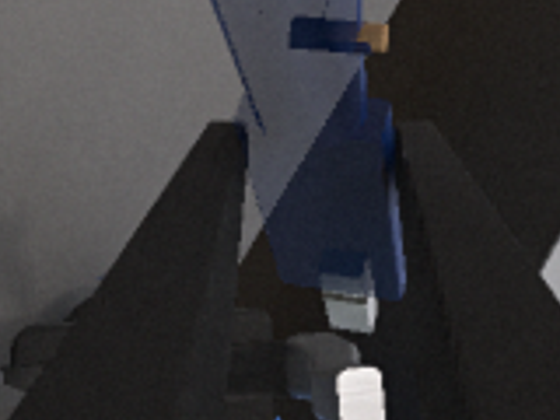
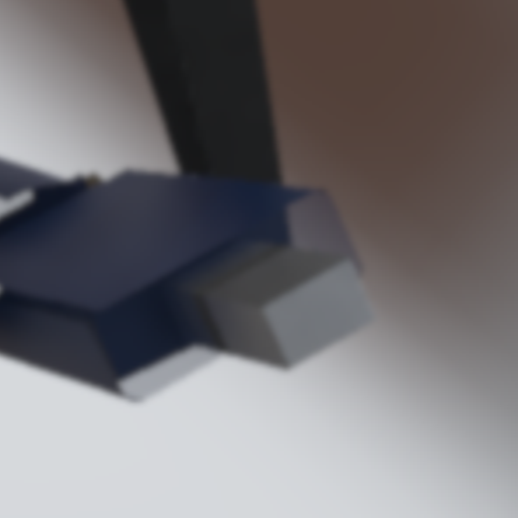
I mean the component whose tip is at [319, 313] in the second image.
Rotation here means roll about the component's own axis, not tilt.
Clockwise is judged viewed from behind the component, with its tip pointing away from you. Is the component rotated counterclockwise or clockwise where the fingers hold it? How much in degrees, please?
14° clockwise
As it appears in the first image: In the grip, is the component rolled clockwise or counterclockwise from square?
clockwise
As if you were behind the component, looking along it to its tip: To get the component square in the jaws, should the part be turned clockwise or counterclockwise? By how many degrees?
14° counterclockwise
